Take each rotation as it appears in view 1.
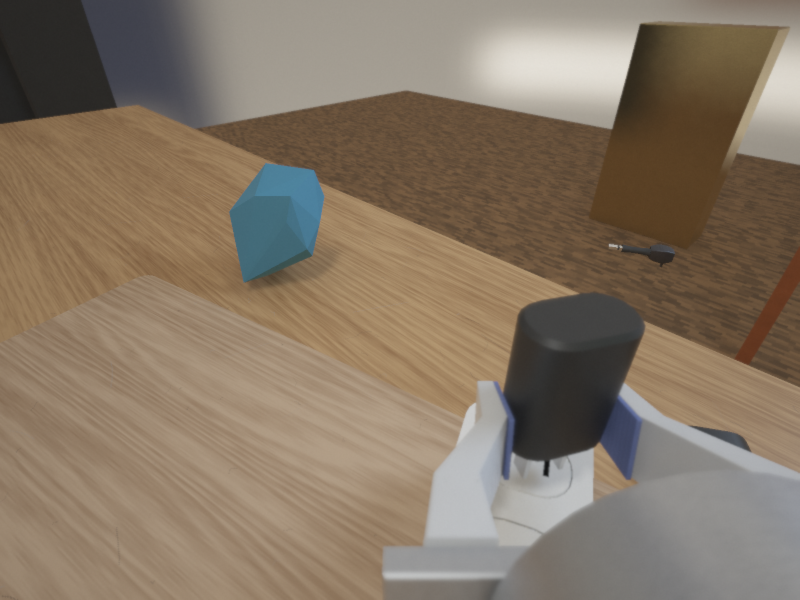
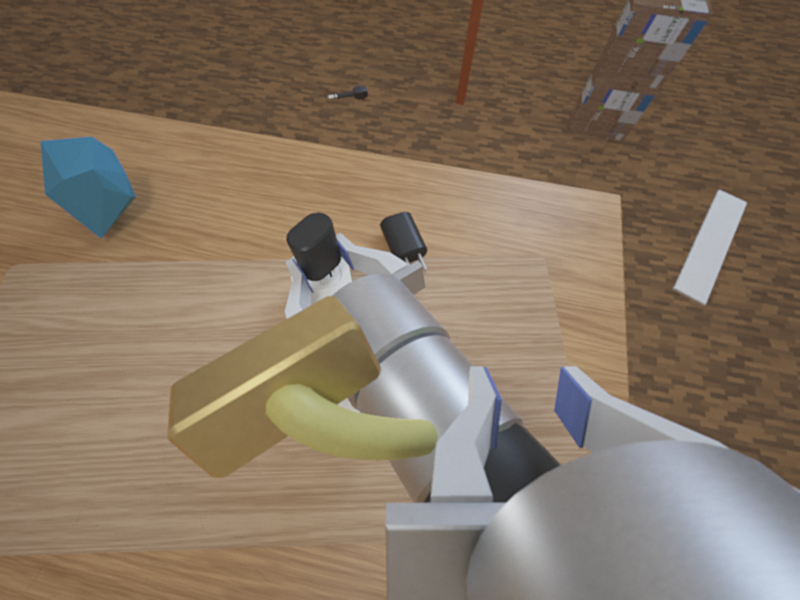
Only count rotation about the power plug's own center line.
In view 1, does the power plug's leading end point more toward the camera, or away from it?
Away
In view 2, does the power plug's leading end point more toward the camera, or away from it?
Away
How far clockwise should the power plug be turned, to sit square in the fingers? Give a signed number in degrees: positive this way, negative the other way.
15
